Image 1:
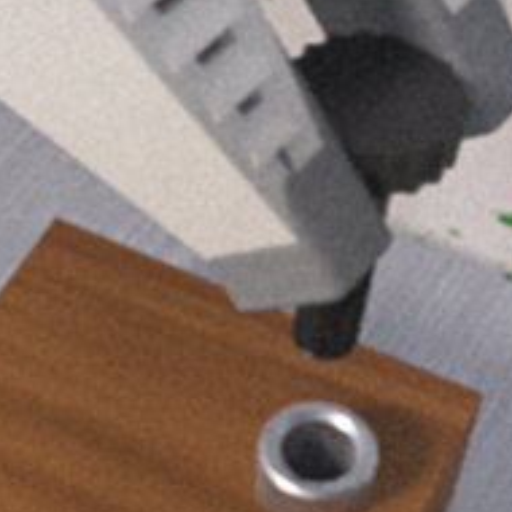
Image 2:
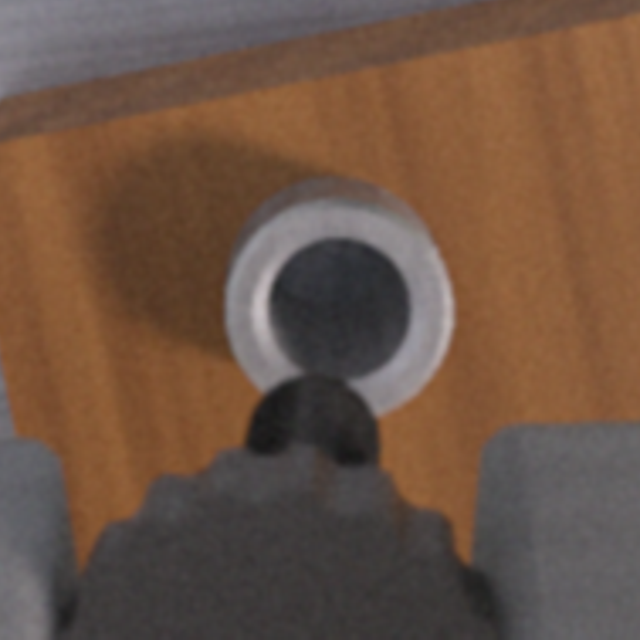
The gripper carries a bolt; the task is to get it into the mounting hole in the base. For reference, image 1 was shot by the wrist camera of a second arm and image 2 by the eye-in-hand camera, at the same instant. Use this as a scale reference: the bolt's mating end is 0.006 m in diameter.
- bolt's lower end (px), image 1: (324, 338)
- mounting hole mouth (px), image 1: (319, 446)
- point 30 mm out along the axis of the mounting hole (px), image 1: (356, 227)
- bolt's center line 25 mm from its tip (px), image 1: (371, 118)
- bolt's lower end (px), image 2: (313, 438)
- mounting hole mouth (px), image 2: (339, 312)
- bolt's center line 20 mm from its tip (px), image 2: (289, 624)
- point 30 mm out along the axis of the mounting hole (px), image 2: (377, 529)
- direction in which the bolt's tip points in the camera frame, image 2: [0.10, -0.02, 1.00]
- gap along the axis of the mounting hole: 13 mm
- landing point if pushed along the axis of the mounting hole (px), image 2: (305, 357)
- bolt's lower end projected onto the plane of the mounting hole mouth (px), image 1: (310, 423)

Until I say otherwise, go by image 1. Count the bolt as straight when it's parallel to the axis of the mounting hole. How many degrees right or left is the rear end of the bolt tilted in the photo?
2° right.

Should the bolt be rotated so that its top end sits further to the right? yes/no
no

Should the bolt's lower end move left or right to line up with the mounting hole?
right

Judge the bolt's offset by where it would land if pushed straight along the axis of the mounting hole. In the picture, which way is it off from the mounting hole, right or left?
left

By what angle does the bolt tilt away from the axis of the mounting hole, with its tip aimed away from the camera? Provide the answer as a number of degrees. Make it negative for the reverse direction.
-4

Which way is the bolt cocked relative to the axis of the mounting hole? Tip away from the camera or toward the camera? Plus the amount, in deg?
toward, 4 degrees

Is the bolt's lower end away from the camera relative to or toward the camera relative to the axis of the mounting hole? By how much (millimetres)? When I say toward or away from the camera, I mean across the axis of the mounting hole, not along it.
away, 3 mm

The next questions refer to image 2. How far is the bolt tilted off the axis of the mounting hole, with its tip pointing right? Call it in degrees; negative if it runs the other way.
4
